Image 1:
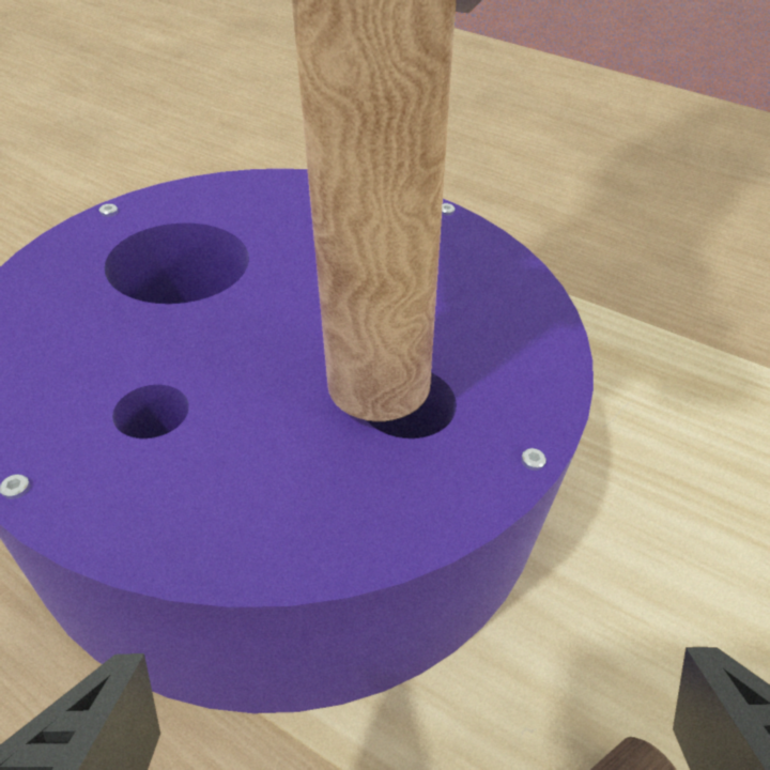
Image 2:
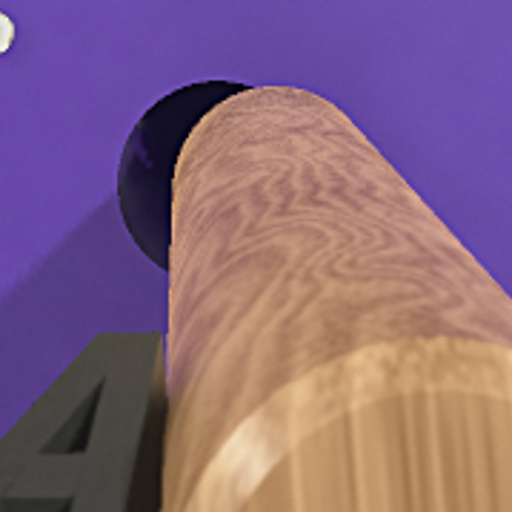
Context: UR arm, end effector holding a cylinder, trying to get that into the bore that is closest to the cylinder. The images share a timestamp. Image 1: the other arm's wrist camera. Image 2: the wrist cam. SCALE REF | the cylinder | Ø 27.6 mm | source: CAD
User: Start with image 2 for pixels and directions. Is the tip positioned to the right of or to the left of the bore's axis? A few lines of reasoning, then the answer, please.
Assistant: Tip at [273, 187], bore at [216, 181]
Gap along the axis ≈ 4.9 mm
Pushed straight in, it lands at [273, 180]
Its miss has a component of 57.3 px to the right
Scale that way ≈ 7.11 px/mm
Offset = 57.3 / 7.11 = 8.1 mm
Answer: Right
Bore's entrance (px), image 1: [406, 400]
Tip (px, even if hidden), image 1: [379, 387]
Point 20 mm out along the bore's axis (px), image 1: [414, 347]
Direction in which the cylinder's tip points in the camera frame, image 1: [0.01, 0.70, 0.72]
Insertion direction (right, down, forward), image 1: [-0.06, 0.70, 0.71]
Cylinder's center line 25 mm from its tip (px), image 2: [287, 225]
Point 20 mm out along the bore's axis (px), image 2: [209, 210]
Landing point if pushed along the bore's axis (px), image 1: [378, 400]

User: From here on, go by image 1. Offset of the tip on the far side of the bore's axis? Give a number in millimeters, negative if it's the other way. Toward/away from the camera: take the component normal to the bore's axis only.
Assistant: -1.1

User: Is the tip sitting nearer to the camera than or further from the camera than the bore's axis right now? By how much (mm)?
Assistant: Nearer, 1.1 mm
